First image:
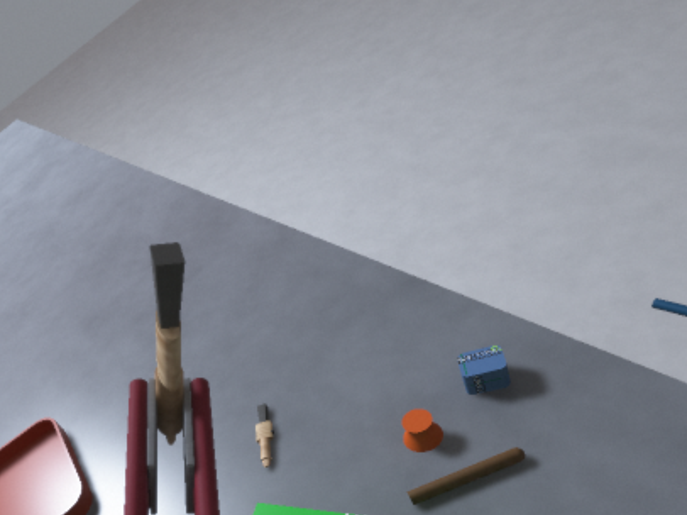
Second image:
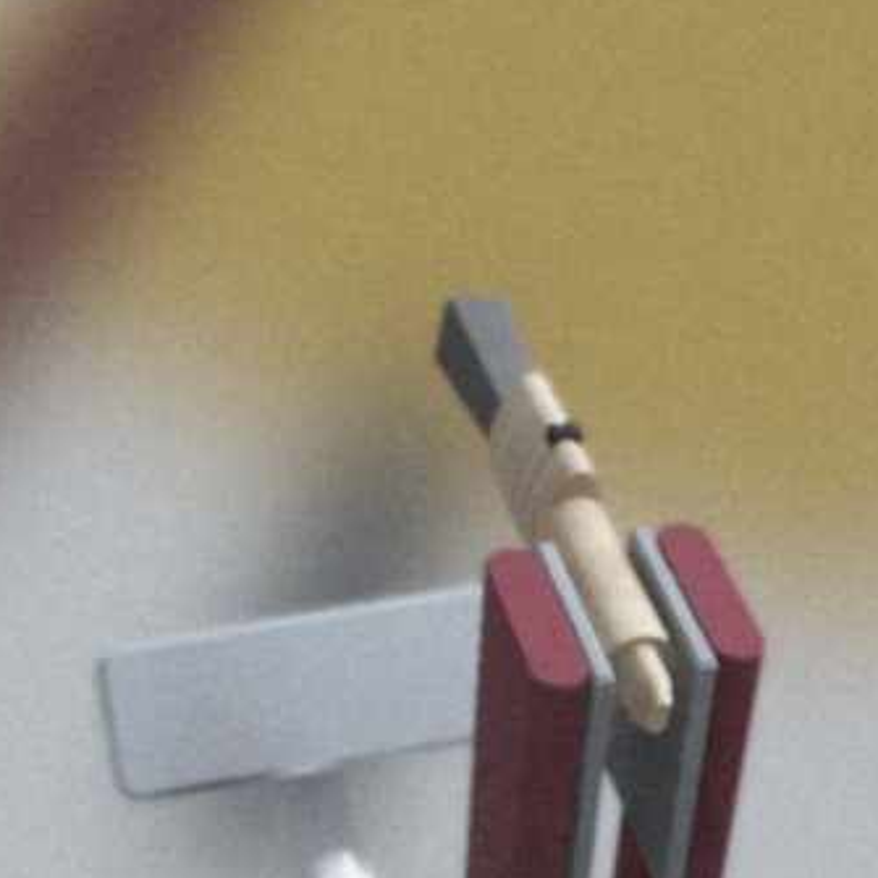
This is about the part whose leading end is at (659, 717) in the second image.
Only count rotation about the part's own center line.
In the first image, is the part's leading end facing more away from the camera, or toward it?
Away
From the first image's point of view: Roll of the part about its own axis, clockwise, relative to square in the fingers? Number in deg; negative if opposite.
-9
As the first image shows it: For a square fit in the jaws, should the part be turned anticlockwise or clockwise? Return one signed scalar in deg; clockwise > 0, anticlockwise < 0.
9
